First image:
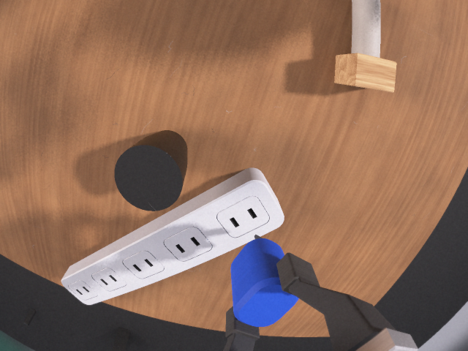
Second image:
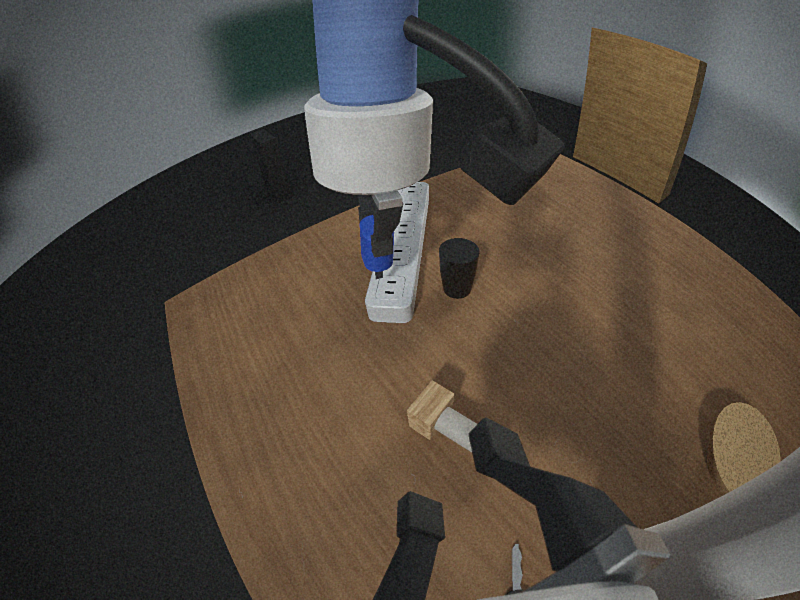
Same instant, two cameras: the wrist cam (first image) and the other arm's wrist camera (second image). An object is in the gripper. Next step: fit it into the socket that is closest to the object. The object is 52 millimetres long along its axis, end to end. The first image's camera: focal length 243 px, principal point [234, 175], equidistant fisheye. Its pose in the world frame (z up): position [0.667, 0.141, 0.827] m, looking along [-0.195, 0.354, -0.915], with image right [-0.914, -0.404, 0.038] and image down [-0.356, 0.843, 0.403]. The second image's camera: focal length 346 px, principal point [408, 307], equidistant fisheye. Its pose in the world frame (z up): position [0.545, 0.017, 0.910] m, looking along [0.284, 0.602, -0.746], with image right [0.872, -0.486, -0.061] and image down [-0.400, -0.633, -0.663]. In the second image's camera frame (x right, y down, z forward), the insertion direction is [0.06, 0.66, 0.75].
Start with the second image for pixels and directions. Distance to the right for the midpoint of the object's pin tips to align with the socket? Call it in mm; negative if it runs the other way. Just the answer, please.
9.4

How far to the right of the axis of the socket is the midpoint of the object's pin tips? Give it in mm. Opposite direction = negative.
-9.4

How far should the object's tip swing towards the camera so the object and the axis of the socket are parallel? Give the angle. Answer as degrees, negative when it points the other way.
7

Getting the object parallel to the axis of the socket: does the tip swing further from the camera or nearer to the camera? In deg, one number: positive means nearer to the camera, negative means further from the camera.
7

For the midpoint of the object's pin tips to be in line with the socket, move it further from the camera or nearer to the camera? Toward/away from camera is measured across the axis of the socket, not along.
Nearer

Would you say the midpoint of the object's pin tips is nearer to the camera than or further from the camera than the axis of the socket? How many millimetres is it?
Further, 3.0 mm

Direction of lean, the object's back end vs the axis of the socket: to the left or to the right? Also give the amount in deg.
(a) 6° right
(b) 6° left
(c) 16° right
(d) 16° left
a

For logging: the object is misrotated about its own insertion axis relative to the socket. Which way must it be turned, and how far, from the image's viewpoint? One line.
clockwise 26 degrees

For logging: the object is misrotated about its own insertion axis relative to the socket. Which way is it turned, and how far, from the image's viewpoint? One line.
counterclockwise 26 degrees

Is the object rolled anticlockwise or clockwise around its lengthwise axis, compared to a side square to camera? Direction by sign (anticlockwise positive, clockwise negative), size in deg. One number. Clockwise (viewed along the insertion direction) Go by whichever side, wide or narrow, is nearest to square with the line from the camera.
16
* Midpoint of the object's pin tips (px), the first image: [252, 245]
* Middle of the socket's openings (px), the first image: [243, 218]
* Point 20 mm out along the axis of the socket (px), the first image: [245, 237]
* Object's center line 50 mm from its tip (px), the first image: [266, 304]
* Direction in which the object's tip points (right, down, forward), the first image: [-0.05, -0.25, 0.97]
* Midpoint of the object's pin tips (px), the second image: [377, 272]
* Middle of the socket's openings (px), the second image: [390, 287]
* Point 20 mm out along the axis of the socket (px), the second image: [388, 270]
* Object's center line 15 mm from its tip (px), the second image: [376, 260]
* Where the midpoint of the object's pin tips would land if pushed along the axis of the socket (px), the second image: [379, 286]
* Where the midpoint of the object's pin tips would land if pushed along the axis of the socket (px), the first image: [250, 229]
